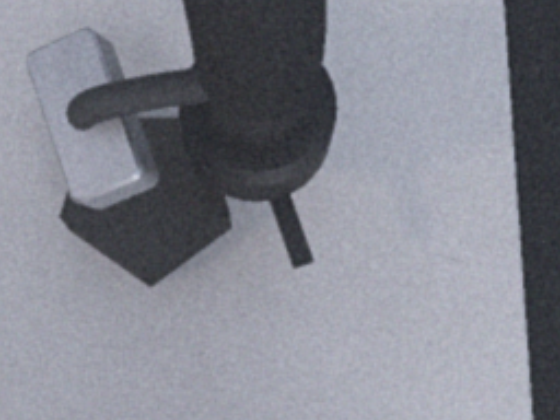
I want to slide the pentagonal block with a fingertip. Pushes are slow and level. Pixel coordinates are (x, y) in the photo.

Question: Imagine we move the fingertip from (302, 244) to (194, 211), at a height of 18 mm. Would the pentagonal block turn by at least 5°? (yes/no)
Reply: no
